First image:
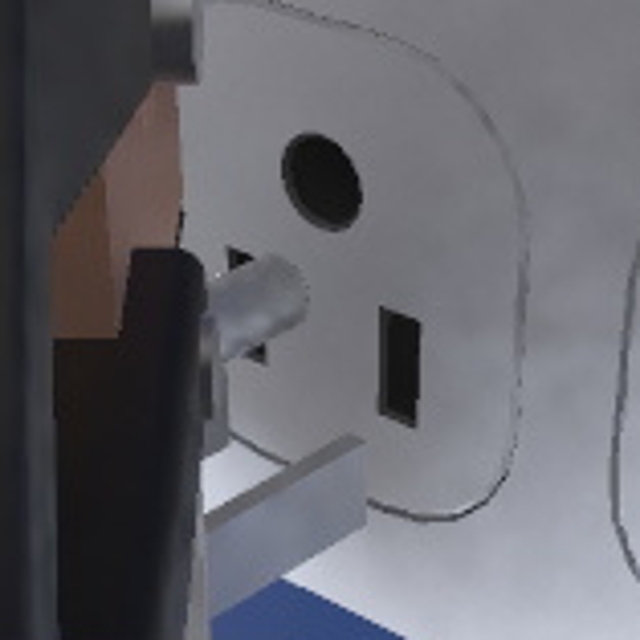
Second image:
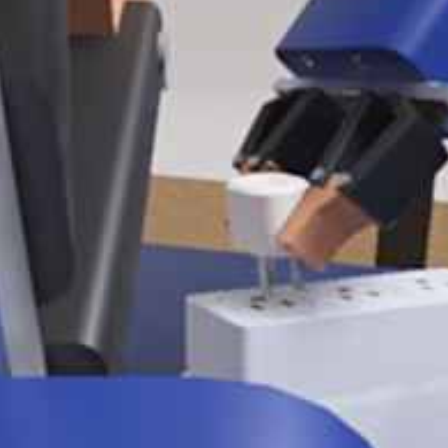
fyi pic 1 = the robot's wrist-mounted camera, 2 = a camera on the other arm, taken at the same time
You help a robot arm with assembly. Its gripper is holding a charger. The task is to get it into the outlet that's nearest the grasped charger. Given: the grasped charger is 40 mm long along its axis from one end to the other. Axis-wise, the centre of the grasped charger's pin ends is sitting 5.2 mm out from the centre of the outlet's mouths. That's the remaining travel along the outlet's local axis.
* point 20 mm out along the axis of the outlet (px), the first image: x=99, y=395
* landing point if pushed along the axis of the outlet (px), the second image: x=275, y=304
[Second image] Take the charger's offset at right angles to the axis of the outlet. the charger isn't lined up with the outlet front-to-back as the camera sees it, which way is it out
forward, toward the camera
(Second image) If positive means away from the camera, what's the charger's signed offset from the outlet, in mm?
-3 mm
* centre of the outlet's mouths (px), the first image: x=321, y=266
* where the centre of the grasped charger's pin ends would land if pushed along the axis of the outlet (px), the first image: x=341, y=336
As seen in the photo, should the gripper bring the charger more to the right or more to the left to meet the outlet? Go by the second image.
It should bring it more to the left.
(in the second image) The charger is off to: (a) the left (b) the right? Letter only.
b
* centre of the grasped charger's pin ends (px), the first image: x=289, y=368
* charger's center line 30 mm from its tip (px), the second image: x=269, y=208
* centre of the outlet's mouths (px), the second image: x=265, y=302
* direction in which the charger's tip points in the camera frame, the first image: [0.70, -0.41, 0.59]
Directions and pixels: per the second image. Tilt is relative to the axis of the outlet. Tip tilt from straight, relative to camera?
4° away from the camera.
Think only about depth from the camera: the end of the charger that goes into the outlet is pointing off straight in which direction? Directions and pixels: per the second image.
Away from the camera
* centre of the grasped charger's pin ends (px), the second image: x=275, y=290
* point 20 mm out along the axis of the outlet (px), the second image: x=266, y=248
